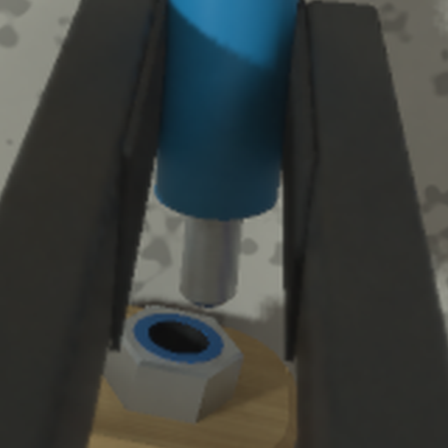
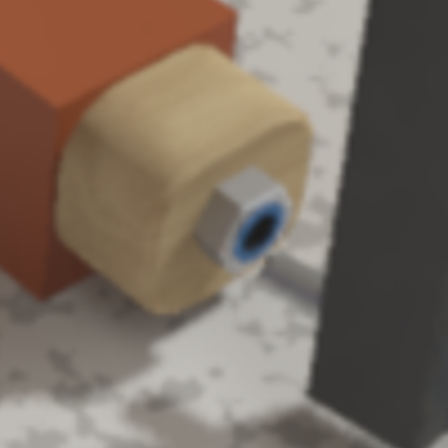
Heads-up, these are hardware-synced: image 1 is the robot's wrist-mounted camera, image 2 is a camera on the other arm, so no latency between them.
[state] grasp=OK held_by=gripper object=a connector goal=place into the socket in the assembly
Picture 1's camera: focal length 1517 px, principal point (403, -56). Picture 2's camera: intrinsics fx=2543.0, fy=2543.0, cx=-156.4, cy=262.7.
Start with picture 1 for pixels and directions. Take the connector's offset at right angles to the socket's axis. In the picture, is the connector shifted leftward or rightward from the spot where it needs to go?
It's shifted rightward.

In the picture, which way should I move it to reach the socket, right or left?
left
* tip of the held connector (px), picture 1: (207, 297)
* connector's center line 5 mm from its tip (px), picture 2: (301, 287)
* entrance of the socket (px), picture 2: (259, 232)
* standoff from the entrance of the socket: 4 mm
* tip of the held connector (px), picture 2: (267, 268)
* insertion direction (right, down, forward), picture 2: [-0.62, -0.53, 0.58]

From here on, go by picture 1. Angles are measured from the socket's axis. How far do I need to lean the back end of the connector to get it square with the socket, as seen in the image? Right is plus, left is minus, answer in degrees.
9°

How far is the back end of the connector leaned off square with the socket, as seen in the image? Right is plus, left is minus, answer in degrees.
-9°
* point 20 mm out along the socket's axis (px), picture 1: (227, 148)
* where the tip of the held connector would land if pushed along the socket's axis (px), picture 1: (199, 329)
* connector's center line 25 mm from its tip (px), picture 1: (228, 54)
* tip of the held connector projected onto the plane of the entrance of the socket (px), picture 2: (246, 252)

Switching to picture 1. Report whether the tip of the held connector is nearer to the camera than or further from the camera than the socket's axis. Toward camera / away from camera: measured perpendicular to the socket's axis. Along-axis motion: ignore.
further

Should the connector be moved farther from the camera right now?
No
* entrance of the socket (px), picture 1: (178, 337)
